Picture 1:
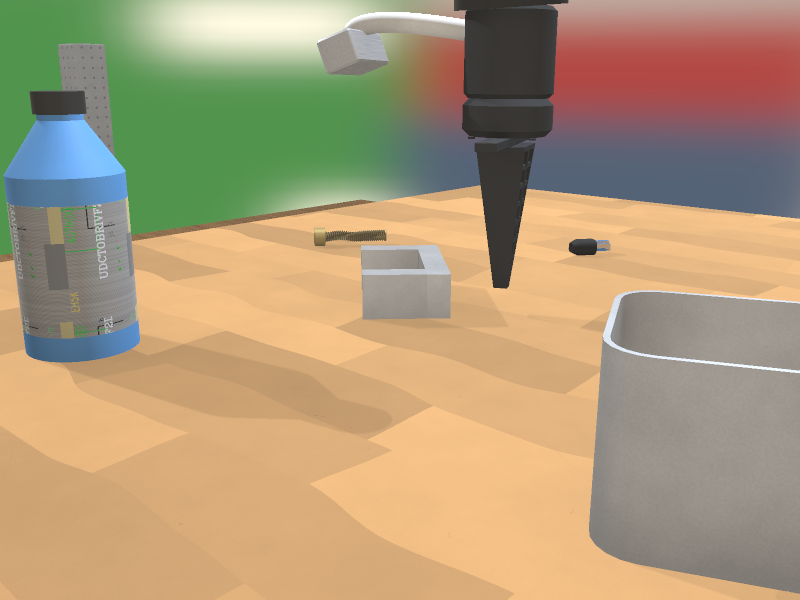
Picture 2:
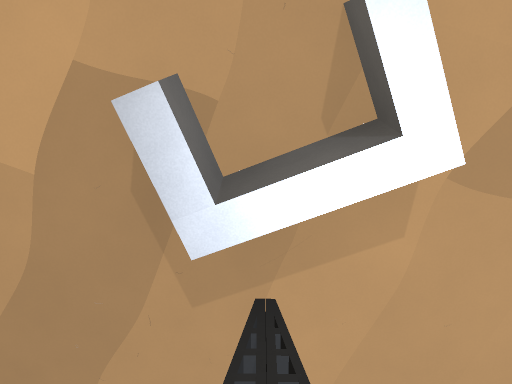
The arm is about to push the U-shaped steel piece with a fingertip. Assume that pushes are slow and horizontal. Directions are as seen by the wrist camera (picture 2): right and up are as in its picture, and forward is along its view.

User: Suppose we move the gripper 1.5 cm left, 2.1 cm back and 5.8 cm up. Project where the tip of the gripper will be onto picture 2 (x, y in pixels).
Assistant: (226, 167)

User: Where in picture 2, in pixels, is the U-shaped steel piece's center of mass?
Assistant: (296, 143)

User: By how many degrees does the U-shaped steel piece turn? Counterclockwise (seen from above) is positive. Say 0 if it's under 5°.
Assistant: -24
